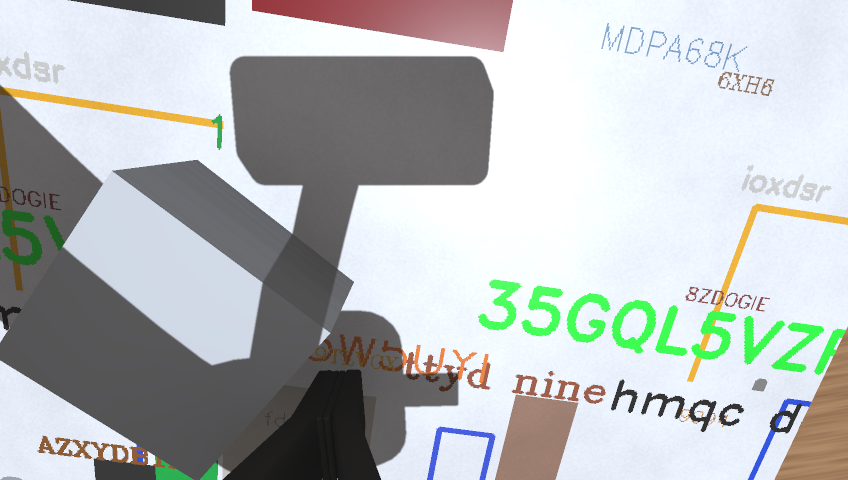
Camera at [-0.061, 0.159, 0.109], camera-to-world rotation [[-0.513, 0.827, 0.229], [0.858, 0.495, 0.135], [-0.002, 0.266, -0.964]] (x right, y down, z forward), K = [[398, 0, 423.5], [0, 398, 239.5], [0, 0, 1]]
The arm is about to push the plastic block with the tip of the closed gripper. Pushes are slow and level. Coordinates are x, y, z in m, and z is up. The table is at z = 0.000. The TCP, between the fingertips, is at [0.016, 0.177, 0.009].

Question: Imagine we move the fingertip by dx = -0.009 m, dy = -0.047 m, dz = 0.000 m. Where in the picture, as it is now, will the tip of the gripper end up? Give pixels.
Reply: [203, 299]

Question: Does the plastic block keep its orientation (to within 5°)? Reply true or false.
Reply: true

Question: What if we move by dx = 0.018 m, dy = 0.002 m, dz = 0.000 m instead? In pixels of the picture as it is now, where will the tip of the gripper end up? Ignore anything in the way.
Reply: [321, 446]

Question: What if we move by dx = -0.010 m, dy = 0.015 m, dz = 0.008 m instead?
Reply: [402, 418]
